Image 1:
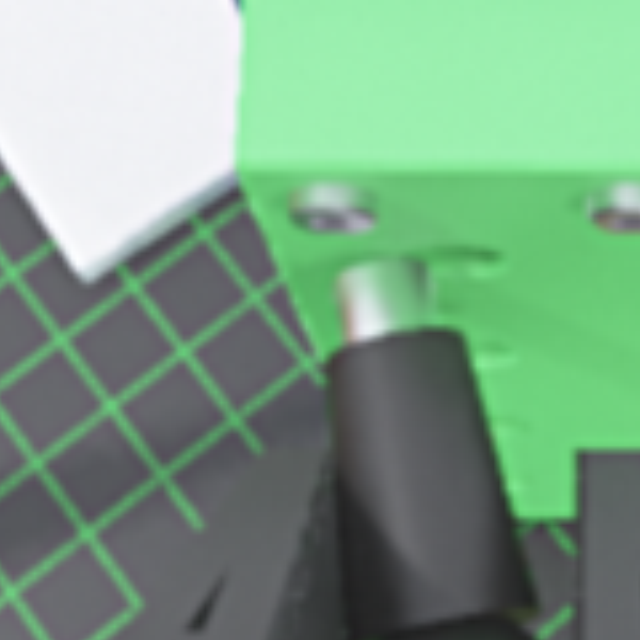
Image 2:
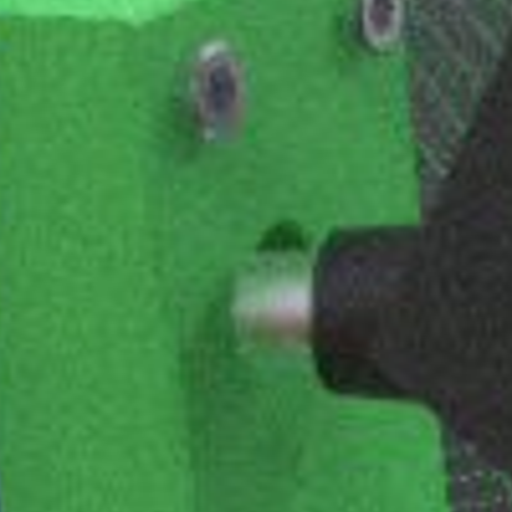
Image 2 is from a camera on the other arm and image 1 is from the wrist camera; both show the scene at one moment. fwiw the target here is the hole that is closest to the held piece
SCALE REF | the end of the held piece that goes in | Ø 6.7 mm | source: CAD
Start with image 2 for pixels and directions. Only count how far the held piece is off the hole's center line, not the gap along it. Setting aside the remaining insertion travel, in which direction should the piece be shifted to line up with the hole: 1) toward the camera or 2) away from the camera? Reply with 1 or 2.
2
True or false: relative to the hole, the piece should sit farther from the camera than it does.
True
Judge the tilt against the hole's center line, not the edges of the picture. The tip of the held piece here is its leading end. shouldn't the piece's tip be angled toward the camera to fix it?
no
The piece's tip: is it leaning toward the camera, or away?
toward
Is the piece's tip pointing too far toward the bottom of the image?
Yes
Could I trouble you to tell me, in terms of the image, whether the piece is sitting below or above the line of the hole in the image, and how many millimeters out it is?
Below, 1.8 mm
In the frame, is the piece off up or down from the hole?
down
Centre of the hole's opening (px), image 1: (454, 262)
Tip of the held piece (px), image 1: (380, 274)
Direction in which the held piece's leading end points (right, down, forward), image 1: [-0.21, -0.90, 0.39]
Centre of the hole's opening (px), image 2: (283, 282)
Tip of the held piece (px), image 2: (251, 310)
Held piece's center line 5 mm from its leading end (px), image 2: (332, 311)
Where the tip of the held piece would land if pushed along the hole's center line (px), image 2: (239, 309)
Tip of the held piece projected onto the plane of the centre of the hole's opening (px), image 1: (381, 262)
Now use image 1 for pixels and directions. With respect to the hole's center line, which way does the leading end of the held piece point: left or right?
Left
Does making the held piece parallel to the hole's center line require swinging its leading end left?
No
